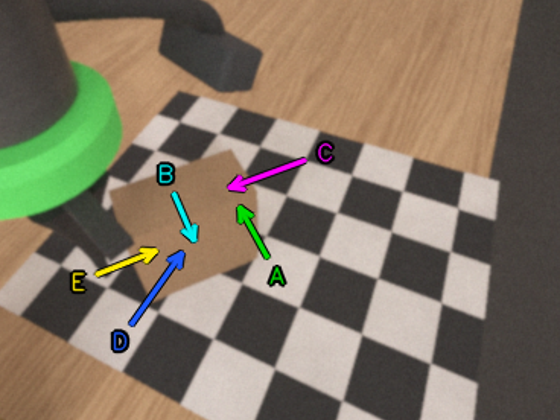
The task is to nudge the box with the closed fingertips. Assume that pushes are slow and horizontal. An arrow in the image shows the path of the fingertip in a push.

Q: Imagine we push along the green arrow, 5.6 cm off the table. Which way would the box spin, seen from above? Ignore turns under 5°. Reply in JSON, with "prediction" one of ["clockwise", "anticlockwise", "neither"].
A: {"prediction": "anticlockwise"}
